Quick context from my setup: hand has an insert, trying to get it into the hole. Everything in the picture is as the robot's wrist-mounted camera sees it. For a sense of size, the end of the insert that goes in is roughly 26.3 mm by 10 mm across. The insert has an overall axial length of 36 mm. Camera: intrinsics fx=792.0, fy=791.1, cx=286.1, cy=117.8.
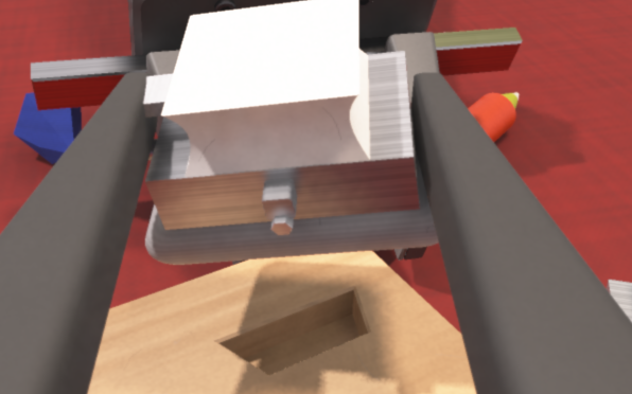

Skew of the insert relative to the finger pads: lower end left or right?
right
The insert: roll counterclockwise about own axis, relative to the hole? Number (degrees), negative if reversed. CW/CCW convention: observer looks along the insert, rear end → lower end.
-34
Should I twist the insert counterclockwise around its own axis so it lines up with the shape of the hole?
yes
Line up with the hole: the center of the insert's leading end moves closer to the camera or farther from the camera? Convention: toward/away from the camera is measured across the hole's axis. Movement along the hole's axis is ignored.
closer
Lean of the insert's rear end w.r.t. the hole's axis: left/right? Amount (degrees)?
10° left
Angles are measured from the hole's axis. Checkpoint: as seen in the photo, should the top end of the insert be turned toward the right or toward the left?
right
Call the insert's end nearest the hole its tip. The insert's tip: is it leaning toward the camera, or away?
away
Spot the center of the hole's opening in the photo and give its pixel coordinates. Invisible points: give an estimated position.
(304,331)
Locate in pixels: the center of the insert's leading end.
(311,232)
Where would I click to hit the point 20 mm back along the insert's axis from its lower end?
(288,141)
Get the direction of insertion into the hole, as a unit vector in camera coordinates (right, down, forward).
[0.01, 0.88, 0.47]
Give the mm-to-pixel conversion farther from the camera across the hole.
4.2
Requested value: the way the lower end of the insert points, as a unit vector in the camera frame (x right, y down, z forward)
[0.19, 0.76, 0.62]
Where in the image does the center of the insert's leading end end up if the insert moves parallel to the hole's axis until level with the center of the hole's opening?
(310,312)
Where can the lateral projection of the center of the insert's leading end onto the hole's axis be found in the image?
(304,250)
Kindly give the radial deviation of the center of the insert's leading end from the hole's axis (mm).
4.9
